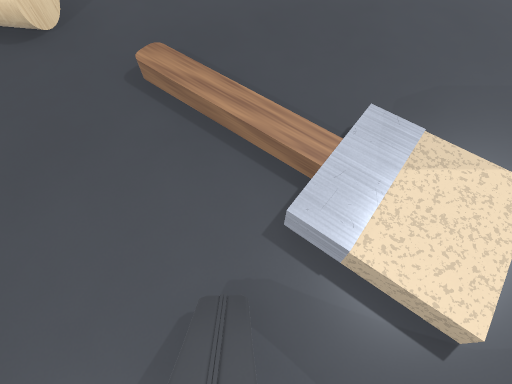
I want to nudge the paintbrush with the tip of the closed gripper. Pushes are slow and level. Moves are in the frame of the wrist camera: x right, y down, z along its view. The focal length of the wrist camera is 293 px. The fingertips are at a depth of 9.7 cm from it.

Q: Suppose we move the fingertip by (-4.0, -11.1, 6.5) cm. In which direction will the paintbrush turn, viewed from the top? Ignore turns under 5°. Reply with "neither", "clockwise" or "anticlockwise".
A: clockwise
